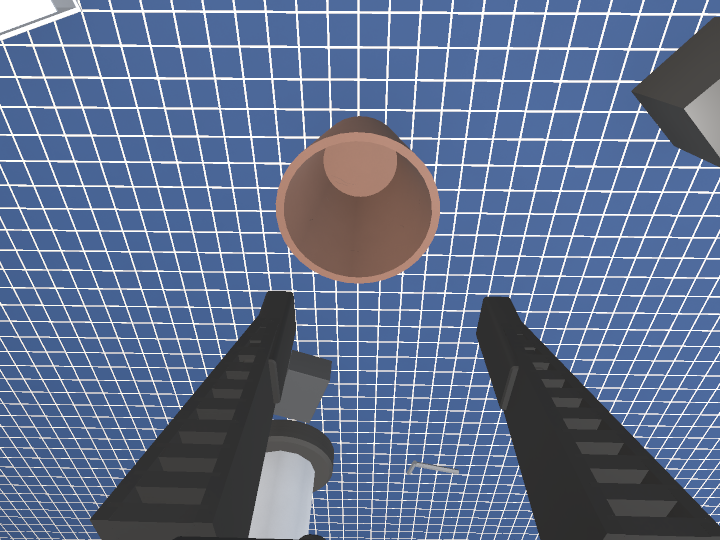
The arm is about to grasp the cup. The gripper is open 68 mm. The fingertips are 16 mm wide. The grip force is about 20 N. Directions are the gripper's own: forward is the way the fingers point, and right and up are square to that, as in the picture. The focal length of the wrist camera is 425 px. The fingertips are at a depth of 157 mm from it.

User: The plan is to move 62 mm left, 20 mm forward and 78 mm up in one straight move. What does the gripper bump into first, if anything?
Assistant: Nothing

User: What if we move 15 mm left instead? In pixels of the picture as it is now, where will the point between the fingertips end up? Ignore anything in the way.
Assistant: [347, 312]

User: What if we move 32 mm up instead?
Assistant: [392, 238]
